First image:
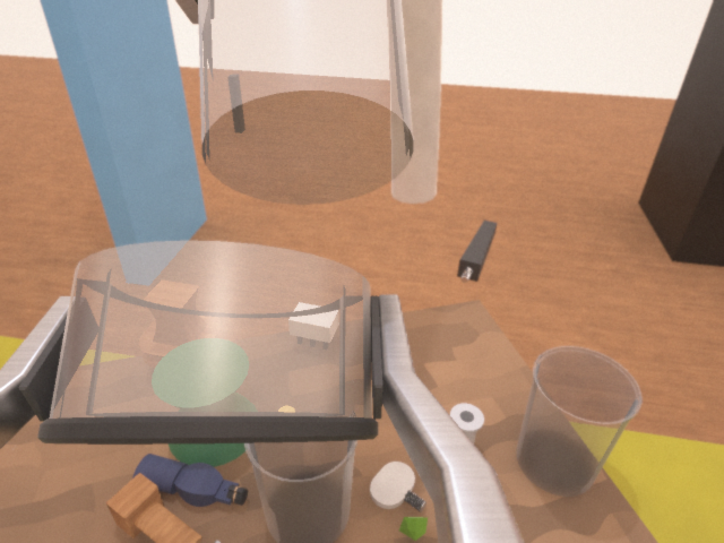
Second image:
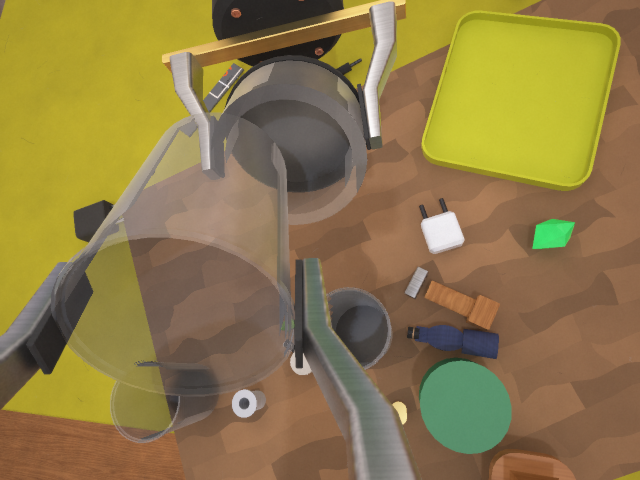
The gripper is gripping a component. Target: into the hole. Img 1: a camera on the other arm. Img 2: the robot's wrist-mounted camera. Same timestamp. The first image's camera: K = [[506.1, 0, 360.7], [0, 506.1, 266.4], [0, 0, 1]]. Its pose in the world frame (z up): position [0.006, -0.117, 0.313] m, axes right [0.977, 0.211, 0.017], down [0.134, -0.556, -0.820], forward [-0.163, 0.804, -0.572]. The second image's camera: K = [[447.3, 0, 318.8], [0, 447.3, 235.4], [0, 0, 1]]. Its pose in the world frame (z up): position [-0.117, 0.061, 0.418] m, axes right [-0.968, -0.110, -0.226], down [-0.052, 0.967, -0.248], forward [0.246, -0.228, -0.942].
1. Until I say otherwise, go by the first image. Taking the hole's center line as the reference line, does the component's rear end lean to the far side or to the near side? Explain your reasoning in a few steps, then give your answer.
Leading end at (310, 158)
50 mm back along its center line: (301, 7)
If it were straight, that would be at (314, 3)
The difference has a component of 4.6 px to the far side
At about 2.74 px/mm, that's 4.6 / 2.74 = 1.7 mm
Its rear end leans asin(1.7 / 50) = 2° that way, so its leading end points to the near side
So: Far side

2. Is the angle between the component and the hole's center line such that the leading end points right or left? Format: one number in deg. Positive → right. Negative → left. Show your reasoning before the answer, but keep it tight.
Leading end at (310, 158)
50 mm back along its center line: (301, 7)
If it were straight, that would be at (314, 3)
The difference has a component of 12.5 px left
At about 3.51 px/mm, that's 12.5 / 3.51 = 3.6 mm
Its rear end leans asin(3.6 / 50) = 4° that way, so its leading end points right
So: 4

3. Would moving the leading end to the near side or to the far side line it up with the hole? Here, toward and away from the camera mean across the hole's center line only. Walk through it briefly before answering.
The first image: leading end at (310, 158), hole at (232, 289)
The second image: leading end at (221, 175), hole at (288, 161)
Let g be the gap along the axis, d the offset away from the first image's camera, and s the offset to the right in the first image
s ≈ 18.3 mm
In the first image it looks 34.7 mm out along the axis: 0.97 g - 0.26 d + 0.02 s = 34.7
In the second image it looks 11.1 mm out along the axis: 0.48 g + 0.71 d + 0.52 s = 11.1
Solving: g = 30.5 mm, d = -18.4 mm
So: Far side
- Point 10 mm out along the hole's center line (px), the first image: (234, 254)
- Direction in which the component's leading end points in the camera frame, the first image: [0.08, 0.94, -0.32]
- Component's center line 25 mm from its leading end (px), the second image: (211, 209)
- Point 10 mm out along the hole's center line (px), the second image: (286, 172)
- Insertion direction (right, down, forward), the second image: [0.04, -0.61, 0.79]
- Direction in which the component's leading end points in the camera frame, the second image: [-0.04, -0.61, 0.79]
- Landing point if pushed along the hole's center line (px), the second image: (235, 141)
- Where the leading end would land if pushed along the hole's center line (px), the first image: (307, 272)
